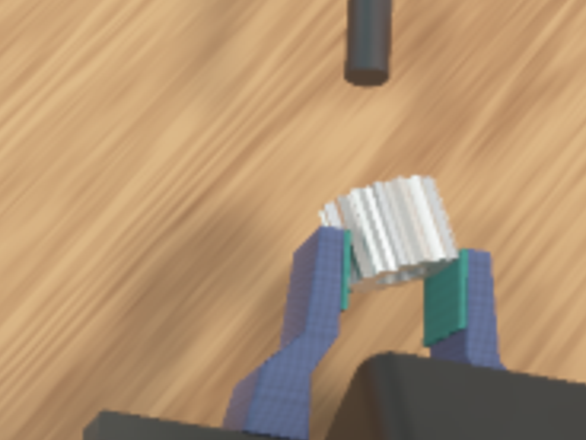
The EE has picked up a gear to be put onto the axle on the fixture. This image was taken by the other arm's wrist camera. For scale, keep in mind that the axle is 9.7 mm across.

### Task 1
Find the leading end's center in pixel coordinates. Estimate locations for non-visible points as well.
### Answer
(376, 196)
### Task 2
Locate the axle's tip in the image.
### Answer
(366, 77)
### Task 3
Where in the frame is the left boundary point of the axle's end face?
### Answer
(343, 77)
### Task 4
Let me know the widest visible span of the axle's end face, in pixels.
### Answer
46 px
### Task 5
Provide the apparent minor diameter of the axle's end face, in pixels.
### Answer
19 px
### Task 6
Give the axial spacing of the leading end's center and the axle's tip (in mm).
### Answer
27.3 mm
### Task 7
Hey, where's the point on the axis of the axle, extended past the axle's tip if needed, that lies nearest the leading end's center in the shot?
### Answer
(361, 194)
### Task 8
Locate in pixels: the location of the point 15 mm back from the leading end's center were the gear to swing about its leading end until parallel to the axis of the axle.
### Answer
(373, 264)
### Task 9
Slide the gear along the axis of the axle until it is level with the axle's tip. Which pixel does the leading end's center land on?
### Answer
(381, 79)
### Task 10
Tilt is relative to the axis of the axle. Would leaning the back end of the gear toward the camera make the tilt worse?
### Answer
No
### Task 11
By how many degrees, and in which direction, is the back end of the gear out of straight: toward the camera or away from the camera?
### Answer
7°, away from the camera
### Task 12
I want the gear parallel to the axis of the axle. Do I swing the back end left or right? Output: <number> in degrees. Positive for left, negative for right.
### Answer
19
